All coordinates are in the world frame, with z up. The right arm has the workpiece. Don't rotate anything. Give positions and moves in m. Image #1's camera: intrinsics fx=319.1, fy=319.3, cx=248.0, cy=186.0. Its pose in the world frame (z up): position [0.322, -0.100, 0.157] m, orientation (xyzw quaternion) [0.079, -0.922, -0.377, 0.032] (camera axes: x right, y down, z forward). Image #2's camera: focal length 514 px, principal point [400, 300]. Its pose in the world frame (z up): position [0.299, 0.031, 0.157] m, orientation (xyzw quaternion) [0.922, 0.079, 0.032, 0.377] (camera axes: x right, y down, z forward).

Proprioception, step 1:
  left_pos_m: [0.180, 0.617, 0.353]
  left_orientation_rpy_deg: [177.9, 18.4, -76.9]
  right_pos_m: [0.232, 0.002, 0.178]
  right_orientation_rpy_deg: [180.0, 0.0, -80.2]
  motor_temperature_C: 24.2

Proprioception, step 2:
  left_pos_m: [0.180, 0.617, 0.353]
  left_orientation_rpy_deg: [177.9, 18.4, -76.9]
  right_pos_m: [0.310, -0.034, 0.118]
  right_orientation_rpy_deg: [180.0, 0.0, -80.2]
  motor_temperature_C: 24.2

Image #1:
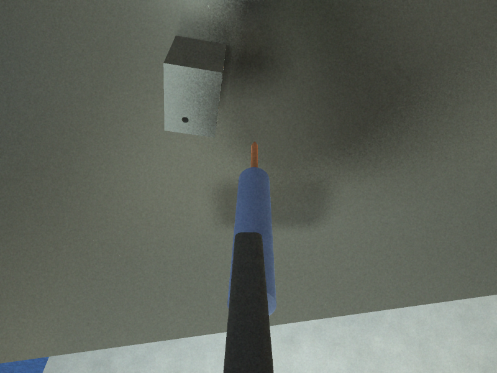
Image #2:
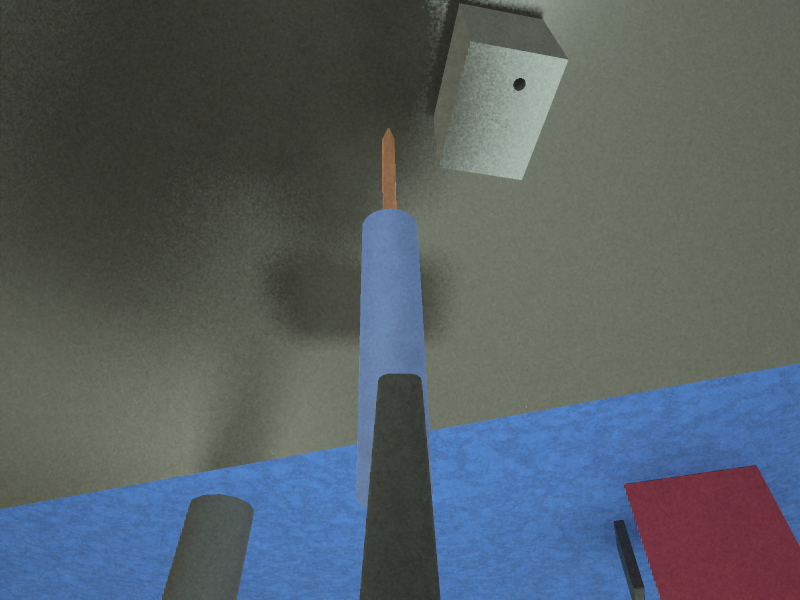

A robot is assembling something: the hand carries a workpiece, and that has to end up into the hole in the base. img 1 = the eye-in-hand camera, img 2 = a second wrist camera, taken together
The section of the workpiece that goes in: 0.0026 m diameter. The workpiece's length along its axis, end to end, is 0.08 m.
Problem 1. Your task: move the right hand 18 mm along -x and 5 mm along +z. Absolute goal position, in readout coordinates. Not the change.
[0.292, -0.034, 0.123]
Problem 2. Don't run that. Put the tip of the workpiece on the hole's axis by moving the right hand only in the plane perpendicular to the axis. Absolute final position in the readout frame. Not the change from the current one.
[0.341, -0.027, 0.118]
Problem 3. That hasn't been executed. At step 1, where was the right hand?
[0.232, 0.002, 0.178]
